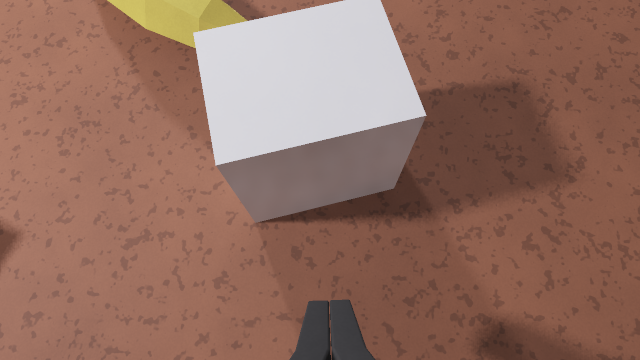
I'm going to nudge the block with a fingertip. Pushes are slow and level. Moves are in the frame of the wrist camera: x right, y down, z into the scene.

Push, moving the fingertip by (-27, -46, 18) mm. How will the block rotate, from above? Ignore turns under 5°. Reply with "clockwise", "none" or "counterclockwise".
clockwise

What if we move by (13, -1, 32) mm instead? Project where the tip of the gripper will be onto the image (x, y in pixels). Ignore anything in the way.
(367, 283)
